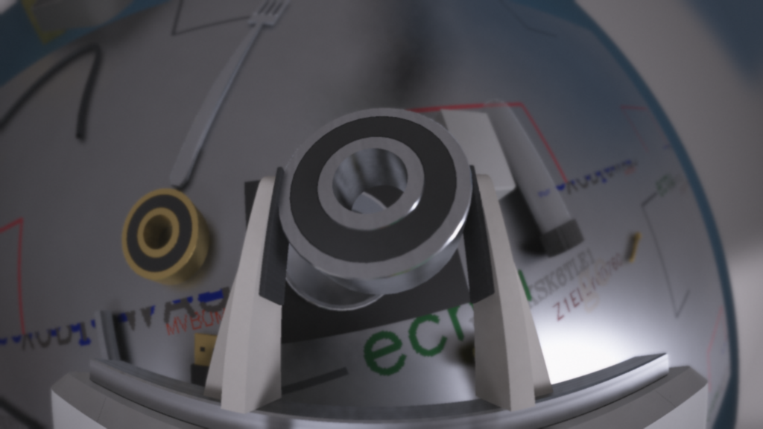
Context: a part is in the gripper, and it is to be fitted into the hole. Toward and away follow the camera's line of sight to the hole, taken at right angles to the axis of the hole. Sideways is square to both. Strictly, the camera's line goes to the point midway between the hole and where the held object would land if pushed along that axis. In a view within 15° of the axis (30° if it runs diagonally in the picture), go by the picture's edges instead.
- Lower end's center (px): [381, 212]
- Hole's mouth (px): [341, 244]
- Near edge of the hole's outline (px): [312, 297]
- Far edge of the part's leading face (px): [410, 149]
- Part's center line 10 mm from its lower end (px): [373, 191]
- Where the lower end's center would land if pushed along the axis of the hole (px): [360, 244]
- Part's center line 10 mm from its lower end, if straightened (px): [392, 194]
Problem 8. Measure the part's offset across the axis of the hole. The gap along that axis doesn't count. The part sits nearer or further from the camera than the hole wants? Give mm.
Further, 3 mm.
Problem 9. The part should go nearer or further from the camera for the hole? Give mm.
Nearer, 3 mm.
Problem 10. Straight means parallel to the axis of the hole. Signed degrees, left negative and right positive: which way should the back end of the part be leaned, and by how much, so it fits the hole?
+22°
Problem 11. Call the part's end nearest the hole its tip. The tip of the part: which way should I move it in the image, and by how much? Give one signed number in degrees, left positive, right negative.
22°
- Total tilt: 23°
